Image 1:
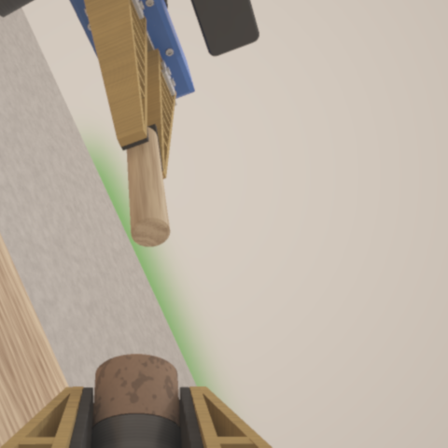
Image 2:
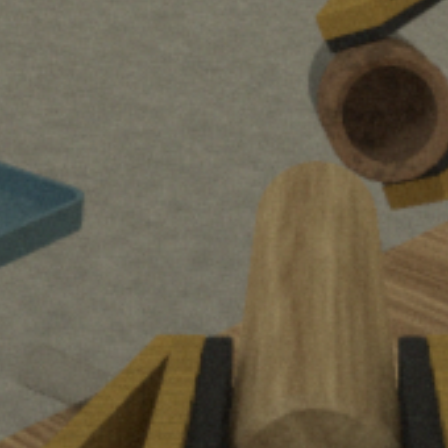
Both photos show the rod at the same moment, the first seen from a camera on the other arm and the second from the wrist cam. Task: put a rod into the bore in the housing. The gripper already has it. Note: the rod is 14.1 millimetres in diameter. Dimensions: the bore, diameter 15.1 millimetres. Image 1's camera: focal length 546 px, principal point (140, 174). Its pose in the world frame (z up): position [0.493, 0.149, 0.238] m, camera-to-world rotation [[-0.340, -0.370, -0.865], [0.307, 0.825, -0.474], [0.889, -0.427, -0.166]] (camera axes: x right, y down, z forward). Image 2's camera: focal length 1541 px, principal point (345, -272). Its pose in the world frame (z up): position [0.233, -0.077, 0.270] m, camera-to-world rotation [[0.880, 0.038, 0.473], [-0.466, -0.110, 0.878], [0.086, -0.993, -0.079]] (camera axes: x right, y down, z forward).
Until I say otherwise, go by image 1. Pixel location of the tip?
(150, 234)
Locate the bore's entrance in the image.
(136, 374)
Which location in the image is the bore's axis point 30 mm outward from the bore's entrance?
(136, 277)
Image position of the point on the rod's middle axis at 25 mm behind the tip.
(146, 190)
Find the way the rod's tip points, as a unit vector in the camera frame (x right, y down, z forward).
[0.05, 0.59, -0.80]
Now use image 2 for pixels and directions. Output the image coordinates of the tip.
(316, 219)
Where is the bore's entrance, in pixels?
(391, 115)
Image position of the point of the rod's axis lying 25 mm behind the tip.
(316, 300)
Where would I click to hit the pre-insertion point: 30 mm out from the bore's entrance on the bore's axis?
(419, 153)
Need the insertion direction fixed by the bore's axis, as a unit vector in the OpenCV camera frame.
[-0.10, 0.08, 0.99]
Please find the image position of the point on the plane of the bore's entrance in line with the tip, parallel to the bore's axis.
(285, 125)
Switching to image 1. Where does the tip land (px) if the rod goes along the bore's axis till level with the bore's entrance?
(154, 402)
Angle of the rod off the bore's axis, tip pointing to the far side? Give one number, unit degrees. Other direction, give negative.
-6
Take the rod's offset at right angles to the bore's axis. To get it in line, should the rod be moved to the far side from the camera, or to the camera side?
To the camera side, 15.9 mm.
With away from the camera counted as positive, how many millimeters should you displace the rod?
-15.9 mm
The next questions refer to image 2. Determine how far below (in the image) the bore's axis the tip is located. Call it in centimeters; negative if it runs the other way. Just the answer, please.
0.13
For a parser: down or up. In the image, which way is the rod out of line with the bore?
down
